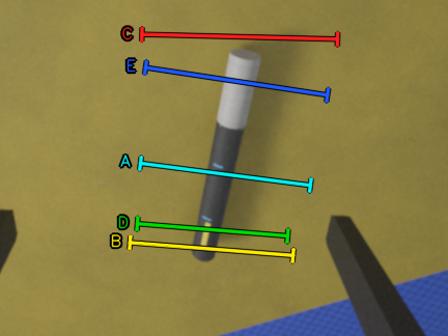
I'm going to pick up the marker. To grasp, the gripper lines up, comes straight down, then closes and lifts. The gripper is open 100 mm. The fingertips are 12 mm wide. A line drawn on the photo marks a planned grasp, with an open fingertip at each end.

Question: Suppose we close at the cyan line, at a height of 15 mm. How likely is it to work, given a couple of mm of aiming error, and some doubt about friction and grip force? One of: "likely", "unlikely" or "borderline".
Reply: unlikely
